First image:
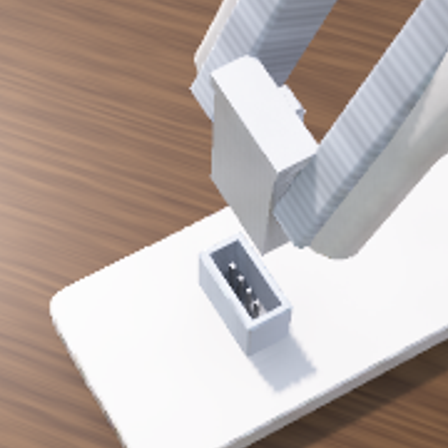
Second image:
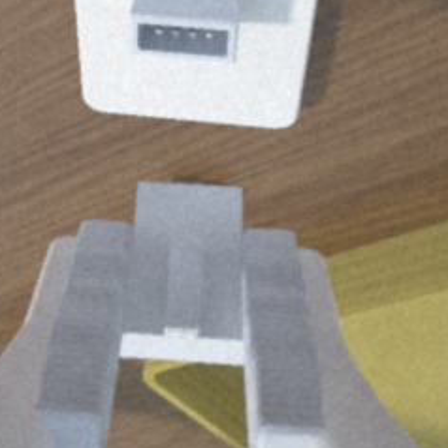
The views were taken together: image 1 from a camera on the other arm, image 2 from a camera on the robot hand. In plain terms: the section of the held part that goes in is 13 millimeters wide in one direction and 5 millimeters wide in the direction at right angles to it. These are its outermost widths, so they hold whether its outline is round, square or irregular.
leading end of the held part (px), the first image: (252, 209)
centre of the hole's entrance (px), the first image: (245, 279)
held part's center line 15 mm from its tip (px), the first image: (260, 144)
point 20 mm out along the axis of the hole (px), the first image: (251, 207)
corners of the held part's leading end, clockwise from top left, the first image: (210, 179), (243, 162), (295, 239), (261, 257)
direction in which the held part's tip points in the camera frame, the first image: [0.03, 0.30, 0.95]
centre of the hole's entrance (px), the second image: (182, 40)
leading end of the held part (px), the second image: (189, 194)
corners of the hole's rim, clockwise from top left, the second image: (137, 22), (229, 30), (226, 57), (137, 49)
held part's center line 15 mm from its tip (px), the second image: (184, 297)
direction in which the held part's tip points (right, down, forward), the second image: [0.08, -0.72, 0.69]
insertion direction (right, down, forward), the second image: [0.14, -0.70, 0.70]
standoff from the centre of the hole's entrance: 26.6 mm
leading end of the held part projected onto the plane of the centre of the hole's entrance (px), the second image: (207, 55)
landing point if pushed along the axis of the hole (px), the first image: (243, 305)

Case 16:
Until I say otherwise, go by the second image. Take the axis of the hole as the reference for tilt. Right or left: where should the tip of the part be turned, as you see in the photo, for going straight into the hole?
right

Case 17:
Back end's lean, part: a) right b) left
a

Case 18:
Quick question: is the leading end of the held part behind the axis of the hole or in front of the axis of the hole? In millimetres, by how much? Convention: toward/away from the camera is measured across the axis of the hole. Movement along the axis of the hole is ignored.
2.2 mm behind

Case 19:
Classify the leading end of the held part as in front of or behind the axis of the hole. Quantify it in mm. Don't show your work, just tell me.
2.2 mm behind

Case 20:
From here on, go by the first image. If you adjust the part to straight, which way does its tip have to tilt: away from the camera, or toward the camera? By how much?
Toward the camera, 4 degrees
